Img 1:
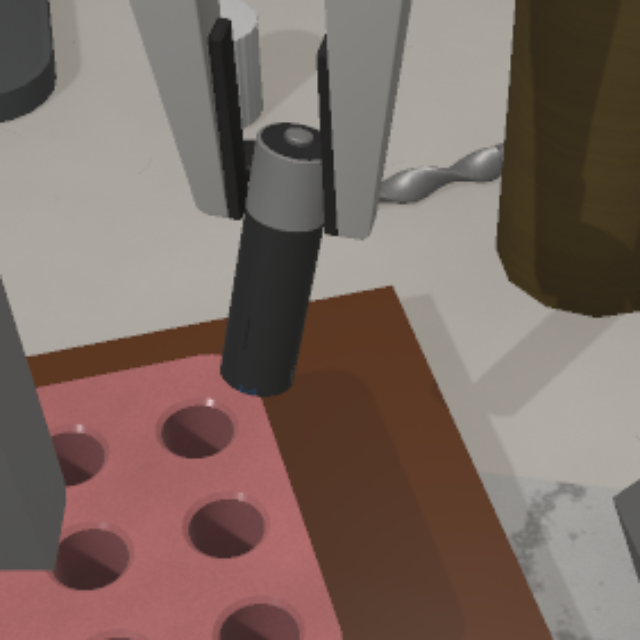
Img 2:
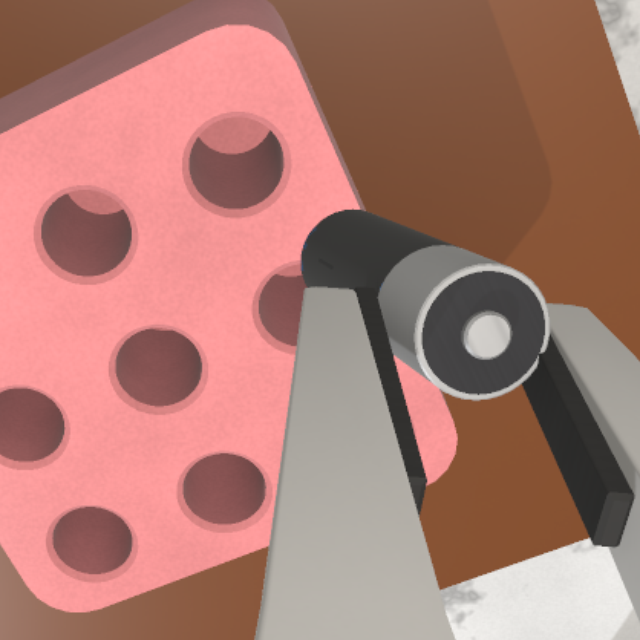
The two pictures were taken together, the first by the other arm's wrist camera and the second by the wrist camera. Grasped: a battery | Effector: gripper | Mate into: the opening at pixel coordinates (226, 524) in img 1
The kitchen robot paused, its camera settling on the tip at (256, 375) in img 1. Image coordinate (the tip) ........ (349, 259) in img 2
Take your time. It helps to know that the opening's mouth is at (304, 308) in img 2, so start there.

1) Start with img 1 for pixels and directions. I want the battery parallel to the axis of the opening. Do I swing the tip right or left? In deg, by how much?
Right, 12°

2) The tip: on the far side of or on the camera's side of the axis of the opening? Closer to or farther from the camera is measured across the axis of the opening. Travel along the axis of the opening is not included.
Far side

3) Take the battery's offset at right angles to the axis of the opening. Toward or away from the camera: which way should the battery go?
Toward the camera

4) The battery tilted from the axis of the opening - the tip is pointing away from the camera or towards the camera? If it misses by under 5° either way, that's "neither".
Towards

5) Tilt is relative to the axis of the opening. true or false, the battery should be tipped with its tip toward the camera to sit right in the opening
false

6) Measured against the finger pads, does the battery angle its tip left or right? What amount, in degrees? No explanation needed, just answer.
Left, 8°
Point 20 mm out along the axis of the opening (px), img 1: (218, 457)
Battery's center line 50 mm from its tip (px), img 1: (298, 140)
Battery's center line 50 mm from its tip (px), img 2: (484, 333)
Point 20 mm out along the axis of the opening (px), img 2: (313, 359)
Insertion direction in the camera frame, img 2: [0.07, -0.44, 0.90]
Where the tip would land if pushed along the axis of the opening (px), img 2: (333, 205)
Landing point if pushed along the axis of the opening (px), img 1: (263, 460)

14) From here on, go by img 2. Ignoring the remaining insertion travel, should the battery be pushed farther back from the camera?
Yes.
